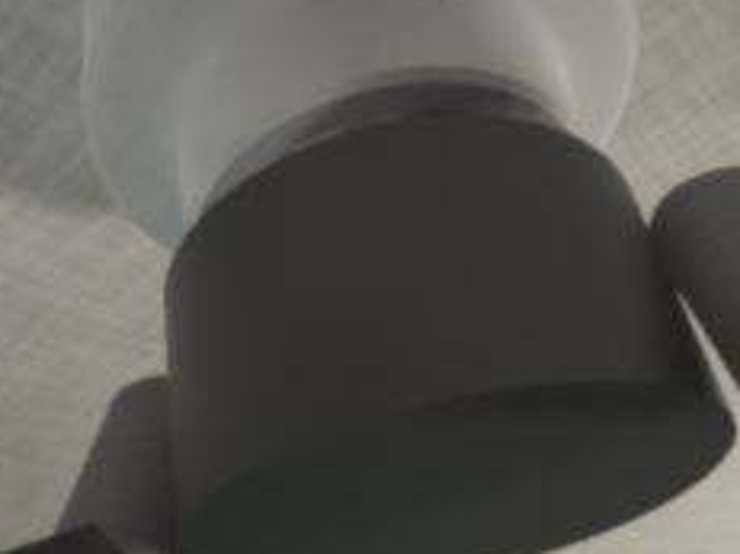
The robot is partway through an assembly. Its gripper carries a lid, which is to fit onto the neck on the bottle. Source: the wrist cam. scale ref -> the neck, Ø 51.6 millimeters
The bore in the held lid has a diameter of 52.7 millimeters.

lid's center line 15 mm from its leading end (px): (429, 399)
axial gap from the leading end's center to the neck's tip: 7.2 mm
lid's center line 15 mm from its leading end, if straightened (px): (429, 399)
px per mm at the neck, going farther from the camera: 4.8
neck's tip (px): (394, 239)
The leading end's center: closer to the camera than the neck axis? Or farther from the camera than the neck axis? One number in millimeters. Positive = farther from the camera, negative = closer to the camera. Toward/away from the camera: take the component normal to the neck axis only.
1.1
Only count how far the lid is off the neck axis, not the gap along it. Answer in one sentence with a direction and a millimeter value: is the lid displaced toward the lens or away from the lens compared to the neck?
It is displaced 1.1 mm away from the lens.
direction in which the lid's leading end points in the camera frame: [-0.18, -0.85, 0.50]
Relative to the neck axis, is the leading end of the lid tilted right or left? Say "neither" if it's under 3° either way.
neither
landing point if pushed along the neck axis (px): (392, 245)
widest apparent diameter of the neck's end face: 400 px
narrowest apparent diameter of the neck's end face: 247 px
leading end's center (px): (403, 291)
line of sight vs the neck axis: 53.0°
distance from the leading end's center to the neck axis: 1.1 mm
